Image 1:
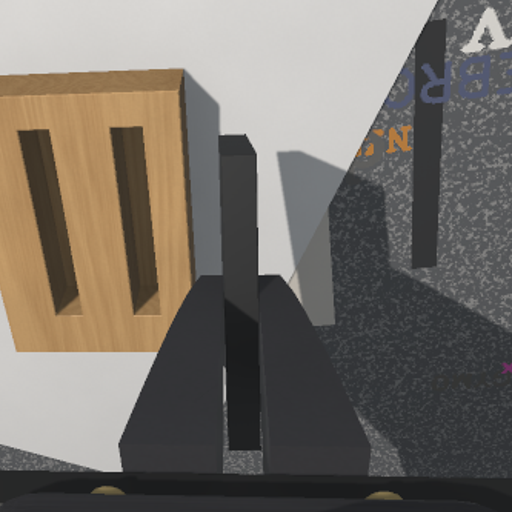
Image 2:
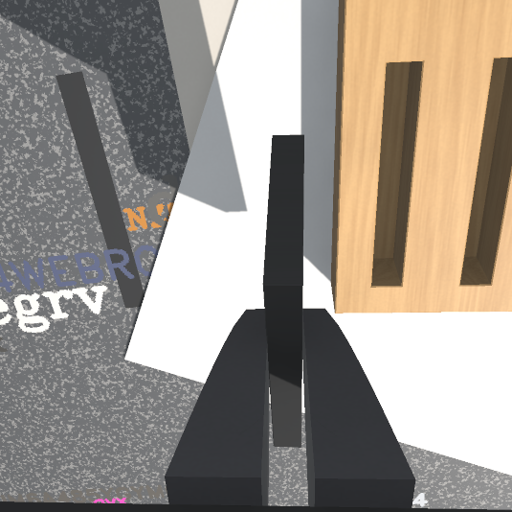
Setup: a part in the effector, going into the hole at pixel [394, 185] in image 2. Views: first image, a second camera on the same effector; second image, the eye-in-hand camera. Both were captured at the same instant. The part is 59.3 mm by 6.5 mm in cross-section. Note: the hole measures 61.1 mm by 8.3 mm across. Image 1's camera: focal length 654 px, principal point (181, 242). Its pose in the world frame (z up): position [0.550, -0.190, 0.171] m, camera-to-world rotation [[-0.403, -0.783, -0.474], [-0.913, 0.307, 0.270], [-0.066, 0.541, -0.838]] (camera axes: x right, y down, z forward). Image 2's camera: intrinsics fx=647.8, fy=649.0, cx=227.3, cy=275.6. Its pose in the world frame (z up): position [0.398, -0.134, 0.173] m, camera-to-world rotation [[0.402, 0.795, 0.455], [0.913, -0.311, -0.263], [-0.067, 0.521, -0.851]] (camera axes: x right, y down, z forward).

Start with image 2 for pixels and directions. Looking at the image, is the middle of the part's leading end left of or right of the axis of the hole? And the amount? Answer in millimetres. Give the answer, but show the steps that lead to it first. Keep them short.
Leading end at (289, 236), hole at (394, 185)
Gap along the axis ≈ 19.2 mm
Pushed straight in, it lands at (288, 201)
Its miss has a component of 107.2 px left
Scale that way ≈ 3.94 px/mm
Offset = 107.2 / 3.94 = 27.2 mm
So: left, 27.2 mm

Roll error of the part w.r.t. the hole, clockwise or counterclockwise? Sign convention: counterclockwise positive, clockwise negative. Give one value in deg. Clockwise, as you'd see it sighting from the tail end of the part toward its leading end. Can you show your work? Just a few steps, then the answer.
Across its leading end, its midline runs from (276, 236) to (303, 236)
Matched to the hole, that would run from (276, 236) to (303, 236)
So it's rolled about 0°
So: 0

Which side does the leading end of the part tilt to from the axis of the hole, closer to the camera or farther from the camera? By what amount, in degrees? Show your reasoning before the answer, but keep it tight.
If it were straight, the part would be seen about 28° from end-on
It's seen about 46° from end-on
Its tail end leans 46 - 28 = 18° farther from the camera, so its leading end points closer to the camera
So: closer, 18°
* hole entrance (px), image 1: (137, 230)
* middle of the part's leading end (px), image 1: (234, 255)
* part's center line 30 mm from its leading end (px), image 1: (239, 295)
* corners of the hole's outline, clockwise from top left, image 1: (110, 128), (142, 127), (161, 315), (134, 315)
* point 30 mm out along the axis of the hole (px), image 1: (122, 295)
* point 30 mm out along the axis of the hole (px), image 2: (415, 240)
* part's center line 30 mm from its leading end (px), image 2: (286, 340)
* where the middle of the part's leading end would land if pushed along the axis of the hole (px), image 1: (234, 216)
